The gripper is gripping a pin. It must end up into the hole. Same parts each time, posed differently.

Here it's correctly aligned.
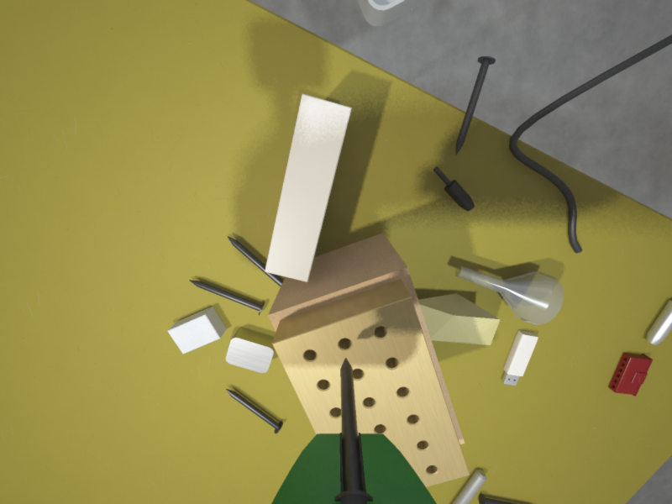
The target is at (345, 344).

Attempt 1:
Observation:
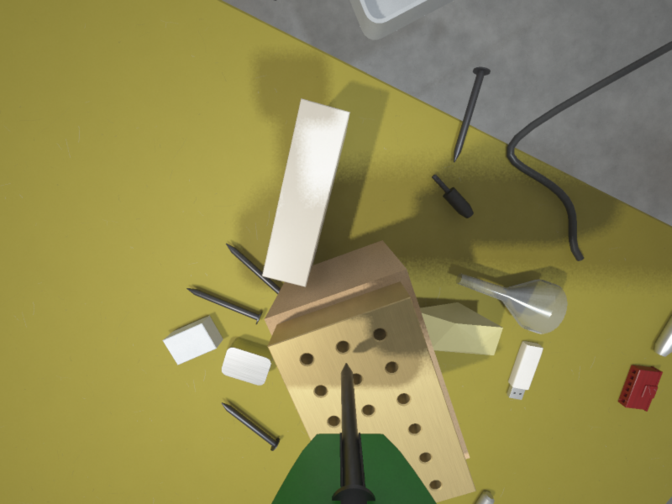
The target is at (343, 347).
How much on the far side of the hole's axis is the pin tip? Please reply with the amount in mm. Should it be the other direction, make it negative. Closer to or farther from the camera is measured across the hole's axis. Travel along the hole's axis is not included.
4.5
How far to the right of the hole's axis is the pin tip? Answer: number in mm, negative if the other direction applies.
1.2
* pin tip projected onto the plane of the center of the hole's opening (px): (345, 355)
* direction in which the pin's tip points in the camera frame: [0.00, -0.21, 0.98]

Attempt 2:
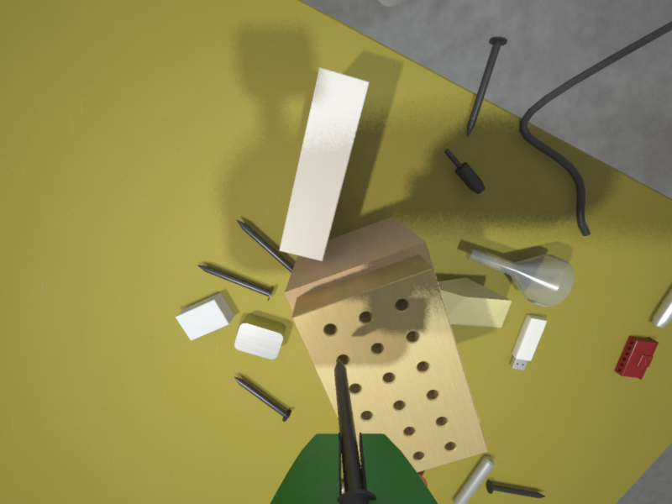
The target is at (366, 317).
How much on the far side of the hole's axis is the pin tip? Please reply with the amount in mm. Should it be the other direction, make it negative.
12.0
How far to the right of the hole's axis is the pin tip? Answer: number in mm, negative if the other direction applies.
-15.6
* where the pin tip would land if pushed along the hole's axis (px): (338, 342)
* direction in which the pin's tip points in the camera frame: [-0.06, -0.26, 0.96]

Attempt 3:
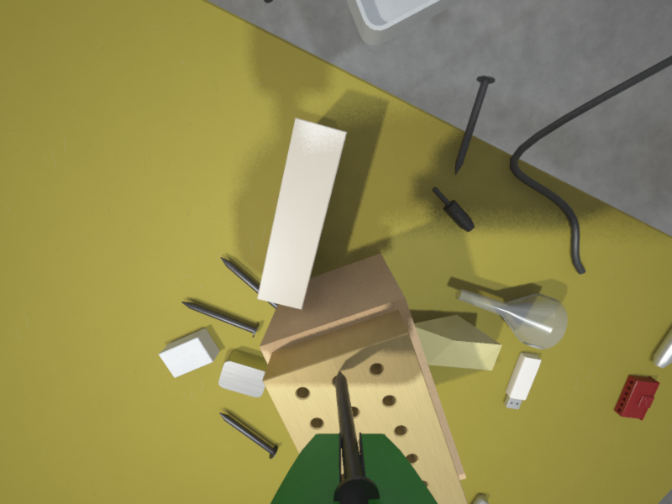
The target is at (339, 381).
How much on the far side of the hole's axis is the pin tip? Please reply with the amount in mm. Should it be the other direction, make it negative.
-6.1
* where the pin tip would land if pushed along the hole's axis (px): (339, 370)
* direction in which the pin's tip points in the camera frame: [-0.06, -0.12, 0.99]

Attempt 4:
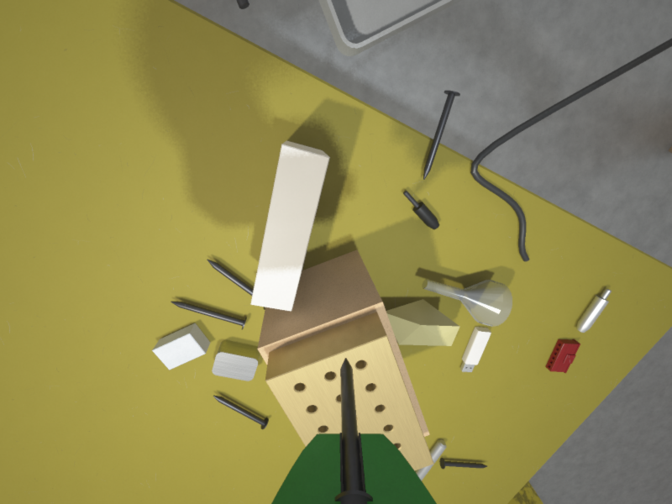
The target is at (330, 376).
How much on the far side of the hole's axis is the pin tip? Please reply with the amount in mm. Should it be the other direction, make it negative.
-32.0
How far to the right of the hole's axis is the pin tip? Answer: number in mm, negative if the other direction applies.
9.3
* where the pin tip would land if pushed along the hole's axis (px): (339, 328)
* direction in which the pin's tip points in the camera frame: [0.00, -0.27, 0.96]

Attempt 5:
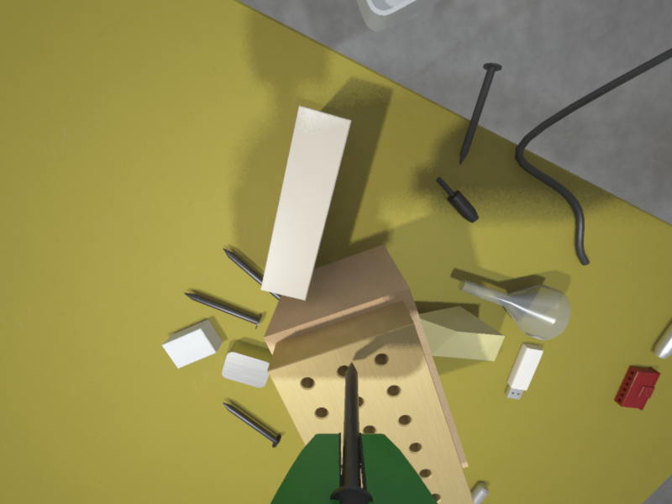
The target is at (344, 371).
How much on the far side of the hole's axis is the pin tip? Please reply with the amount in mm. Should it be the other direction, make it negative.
-6.0
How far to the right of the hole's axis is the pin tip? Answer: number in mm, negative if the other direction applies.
3.7
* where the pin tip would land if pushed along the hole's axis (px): (351, 360)
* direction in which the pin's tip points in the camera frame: [0.05, -0.22, 0.97]

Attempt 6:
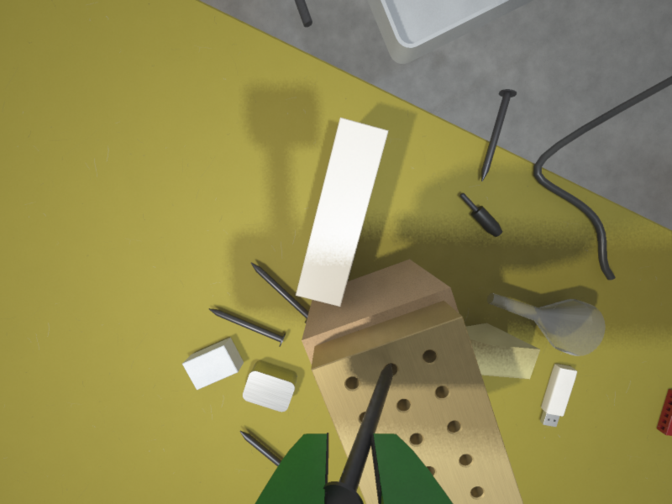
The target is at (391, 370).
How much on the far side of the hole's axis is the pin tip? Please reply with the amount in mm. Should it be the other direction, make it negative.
-3.6
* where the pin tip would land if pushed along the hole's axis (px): (390, 363)
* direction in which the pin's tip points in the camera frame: [0.36, -0.23, 0.90]

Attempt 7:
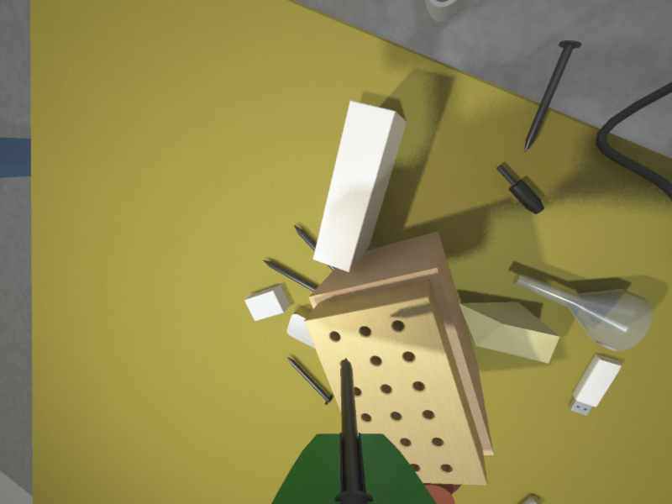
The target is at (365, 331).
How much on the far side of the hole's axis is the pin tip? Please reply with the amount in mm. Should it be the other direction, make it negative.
-1.8
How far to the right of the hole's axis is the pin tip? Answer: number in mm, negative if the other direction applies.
-3.4
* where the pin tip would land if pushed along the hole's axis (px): (360, 326)
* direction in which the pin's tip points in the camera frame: [0.00, -0.27, 0.96]
